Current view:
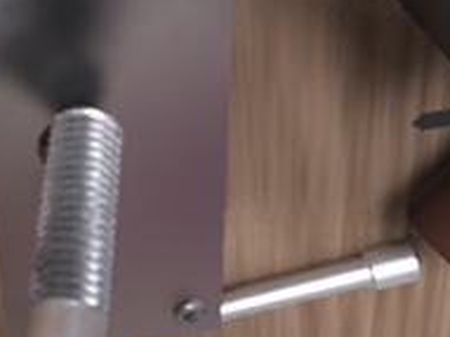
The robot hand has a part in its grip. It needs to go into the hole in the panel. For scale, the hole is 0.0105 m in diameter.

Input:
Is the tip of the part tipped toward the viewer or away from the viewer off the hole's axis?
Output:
toward
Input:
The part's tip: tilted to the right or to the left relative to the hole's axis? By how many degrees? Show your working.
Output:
Tip at (86, 128)
30 mm back along its center line: (66, 320)
If it were straight, that would be at (127, 278)
The difference has a component of 70.5 px to the left
At about 8.47 px/mm, that's 70.5 / 8.47 = 8.3 mm
Its rear end leans asin(8.3 / 30) = 16° that way, so its tip points to the right
Answer: 16° right
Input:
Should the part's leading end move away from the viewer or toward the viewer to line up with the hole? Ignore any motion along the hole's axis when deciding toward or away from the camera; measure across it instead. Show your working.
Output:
Tip at (86, 128), hole at (72, 145)
Gap along the axis ≈ 5.1 mm
Pushed straight in, it lands at (80, 108)
Its miss has a component of 33.6 px toward the viewer
Scale that way ≈ 5.45 px/mm
Offset = 33.6 / 5.45 = 6.2 mm
Answer: away
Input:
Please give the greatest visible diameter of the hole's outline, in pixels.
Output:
71
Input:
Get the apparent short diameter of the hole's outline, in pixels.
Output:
55
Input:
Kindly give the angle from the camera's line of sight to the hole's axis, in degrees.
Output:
38
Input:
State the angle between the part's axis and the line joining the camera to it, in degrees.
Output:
53
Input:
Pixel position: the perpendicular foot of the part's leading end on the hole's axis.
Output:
(77, 166)
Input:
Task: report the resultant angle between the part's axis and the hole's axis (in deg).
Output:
21
